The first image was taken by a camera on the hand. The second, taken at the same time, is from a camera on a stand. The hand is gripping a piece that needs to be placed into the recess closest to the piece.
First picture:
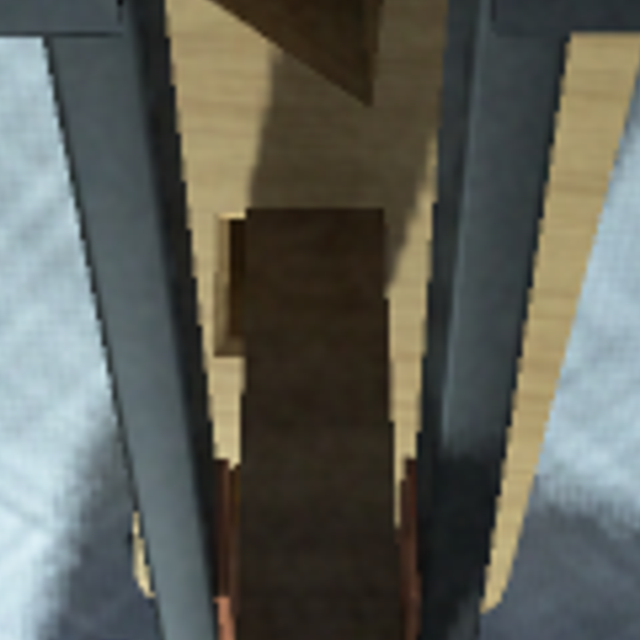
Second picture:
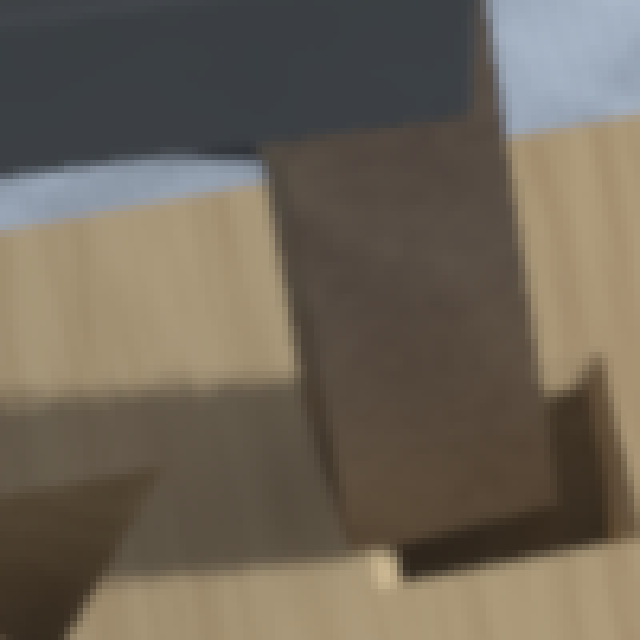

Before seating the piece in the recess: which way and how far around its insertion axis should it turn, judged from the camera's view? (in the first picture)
clockwise 5.2°

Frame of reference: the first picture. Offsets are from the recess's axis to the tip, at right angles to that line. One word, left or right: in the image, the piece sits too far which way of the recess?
right

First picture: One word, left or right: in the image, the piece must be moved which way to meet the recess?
left

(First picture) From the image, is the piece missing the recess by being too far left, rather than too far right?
No

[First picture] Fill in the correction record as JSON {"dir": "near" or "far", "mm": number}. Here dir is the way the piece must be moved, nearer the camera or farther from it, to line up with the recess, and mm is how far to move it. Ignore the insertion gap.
{"dir": "far", "mm": 4.0}
